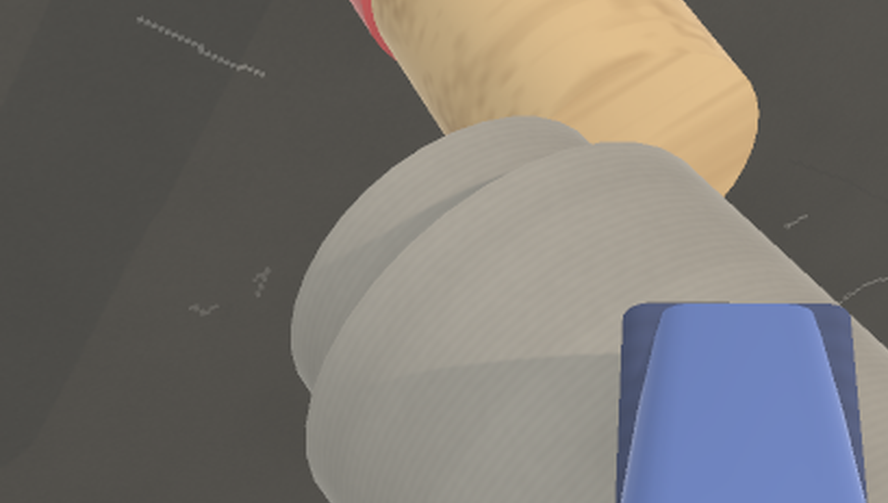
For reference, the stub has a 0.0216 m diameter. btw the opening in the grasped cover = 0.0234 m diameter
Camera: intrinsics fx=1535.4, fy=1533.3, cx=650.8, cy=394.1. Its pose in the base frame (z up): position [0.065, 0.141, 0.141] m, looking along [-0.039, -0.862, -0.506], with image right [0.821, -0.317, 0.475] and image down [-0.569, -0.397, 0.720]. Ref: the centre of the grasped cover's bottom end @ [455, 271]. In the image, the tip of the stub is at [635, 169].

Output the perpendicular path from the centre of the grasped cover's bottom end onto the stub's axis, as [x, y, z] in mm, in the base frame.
[15.1, -6.2, 0.0]

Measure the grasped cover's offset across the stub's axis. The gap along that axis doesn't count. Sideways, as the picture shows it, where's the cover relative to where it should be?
Too far left

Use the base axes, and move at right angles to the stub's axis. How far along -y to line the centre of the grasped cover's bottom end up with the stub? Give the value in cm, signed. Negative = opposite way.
0.6

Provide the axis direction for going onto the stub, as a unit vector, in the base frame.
[0.00, 0.00, -1.00]

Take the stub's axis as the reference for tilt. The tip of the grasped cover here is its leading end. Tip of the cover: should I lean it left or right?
Right.

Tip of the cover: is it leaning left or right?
Left.

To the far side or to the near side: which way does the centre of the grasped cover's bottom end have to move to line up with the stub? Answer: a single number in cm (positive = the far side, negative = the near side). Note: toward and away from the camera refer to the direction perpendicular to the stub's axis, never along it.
0.6

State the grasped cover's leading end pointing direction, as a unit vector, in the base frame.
[-0.15, 0.05, -0.99]

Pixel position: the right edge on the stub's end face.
[754, 91]

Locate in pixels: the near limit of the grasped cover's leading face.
[377, 175]

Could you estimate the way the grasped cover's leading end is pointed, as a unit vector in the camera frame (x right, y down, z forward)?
[-0.61, -0.64, 0.46]

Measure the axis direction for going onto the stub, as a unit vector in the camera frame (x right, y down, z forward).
[-0.47, -0.72, 0.51]

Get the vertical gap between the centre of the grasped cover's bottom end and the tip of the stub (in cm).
0.3 cm

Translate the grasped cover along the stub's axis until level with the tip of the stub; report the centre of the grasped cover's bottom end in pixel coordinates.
[438, 244]
